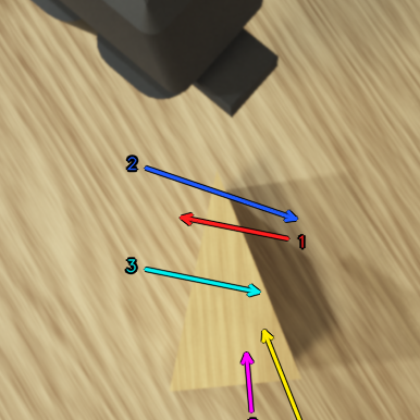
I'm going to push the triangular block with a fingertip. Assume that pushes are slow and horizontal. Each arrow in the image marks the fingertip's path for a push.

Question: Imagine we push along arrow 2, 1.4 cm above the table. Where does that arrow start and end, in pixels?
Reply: From (146, 168) to (295, 218)

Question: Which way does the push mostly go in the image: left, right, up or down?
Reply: right

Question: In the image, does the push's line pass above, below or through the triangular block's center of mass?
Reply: Above it

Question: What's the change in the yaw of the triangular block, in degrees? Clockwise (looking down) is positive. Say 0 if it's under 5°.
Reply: 48
